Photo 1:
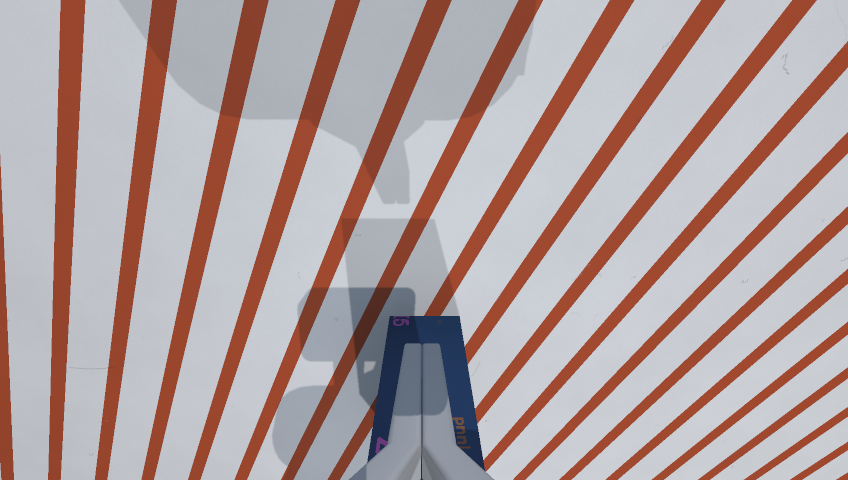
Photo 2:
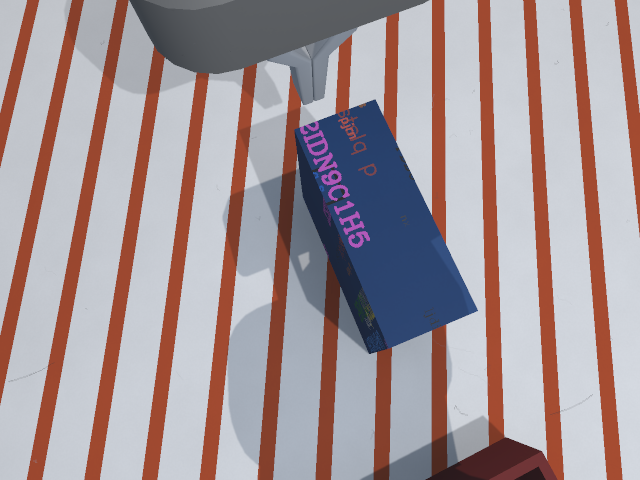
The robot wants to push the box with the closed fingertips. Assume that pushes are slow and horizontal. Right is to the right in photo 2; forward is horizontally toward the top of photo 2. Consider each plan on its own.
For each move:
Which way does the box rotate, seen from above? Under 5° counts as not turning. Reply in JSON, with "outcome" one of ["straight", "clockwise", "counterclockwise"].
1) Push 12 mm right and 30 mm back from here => {"outcome": "straight"}
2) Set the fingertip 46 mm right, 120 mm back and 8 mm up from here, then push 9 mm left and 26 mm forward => {"outcome": "straight"}
